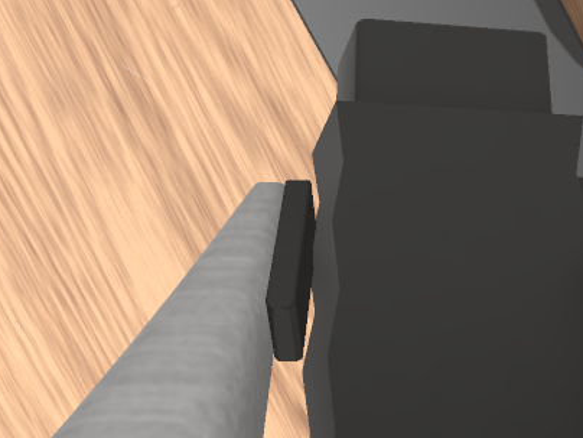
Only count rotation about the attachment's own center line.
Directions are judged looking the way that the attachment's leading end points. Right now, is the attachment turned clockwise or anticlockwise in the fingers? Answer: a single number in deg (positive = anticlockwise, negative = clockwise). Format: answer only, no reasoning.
-14

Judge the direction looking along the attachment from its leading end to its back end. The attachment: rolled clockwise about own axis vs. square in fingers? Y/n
no
